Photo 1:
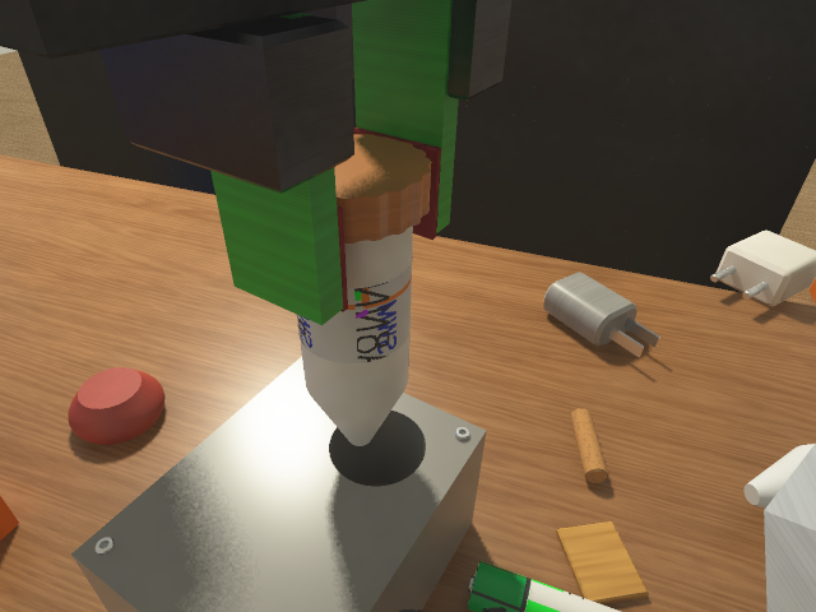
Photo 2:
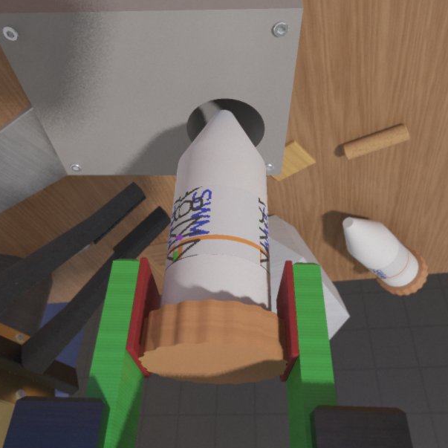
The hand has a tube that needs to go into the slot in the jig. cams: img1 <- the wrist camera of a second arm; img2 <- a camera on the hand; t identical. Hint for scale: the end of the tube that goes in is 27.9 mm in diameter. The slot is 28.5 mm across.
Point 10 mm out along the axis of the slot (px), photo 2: (224, 150)
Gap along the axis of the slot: 0.1 mm
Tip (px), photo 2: (223, 117)
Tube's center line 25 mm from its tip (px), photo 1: (357, 375)
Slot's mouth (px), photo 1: (377, 444)
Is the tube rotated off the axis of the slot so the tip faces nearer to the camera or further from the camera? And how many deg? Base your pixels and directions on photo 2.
0 degrees
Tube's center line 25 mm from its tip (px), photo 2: (221, 171)
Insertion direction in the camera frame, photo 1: [-0.02, 0.81, 0.59]
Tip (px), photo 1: (360, 436)
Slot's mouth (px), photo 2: (225, 130)
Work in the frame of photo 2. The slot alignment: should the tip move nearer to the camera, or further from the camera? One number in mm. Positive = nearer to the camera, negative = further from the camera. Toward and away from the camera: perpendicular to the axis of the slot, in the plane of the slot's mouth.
-5.9
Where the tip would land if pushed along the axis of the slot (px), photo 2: (223, 117)
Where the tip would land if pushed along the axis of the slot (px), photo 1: (360, 437)
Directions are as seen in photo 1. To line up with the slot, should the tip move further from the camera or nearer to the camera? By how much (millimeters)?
3.2 mm nearer
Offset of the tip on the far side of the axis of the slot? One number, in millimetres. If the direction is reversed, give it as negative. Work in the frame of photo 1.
+3.2
